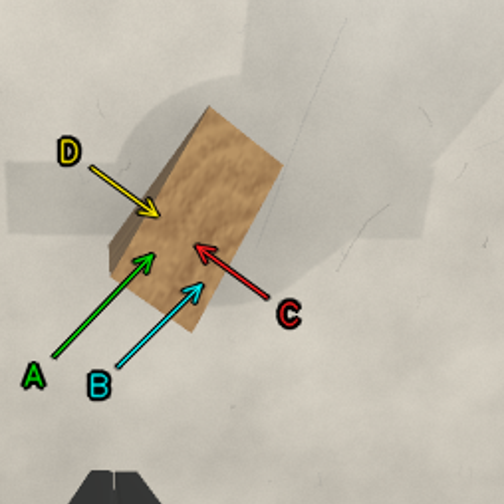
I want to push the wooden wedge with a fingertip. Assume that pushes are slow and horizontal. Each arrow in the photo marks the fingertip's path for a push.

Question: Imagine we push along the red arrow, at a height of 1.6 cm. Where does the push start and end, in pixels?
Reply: From [266, 297] to [197, 246]

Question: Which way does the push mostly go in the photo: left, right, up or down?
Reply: left

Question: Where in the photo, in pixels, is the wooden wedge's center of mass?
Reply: [182, 233]

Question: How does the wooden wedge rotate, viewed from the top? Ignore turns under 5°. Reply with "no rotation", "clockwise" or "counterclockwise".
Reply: no rotation
